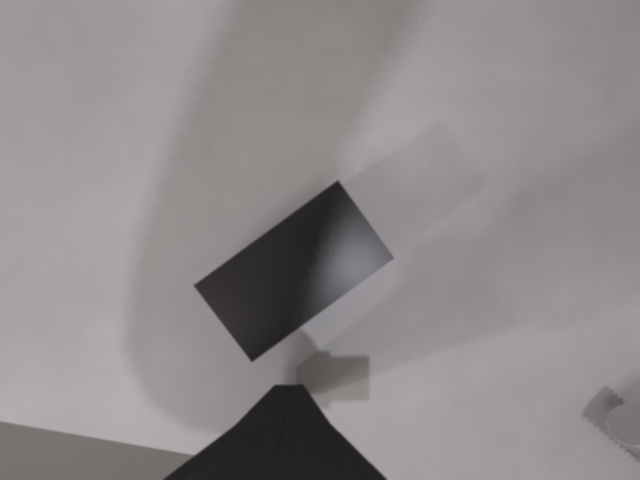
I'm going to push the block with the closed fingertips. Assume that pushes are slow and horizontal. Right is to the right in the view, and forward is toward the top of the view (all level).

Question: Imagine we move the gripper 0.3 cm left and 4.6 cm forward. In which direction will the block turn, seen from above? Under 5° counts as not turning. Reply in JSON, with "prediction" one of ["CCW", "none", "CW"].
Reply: {"prediction": "CW"}

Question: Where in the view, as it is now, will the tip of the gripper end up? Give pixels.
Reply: (281, 294)
